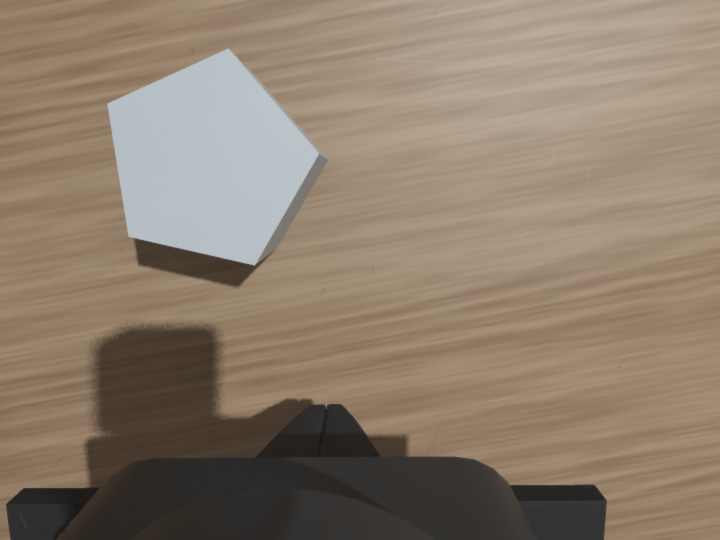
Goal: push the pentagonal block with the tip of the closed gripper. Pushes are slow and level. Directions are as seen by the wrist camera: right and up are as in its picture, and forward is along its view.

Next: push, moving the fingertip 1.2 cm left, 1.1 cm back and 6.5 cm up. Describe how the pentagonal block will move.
It slides, and turns counterclockwise by about 20° (seen from above).
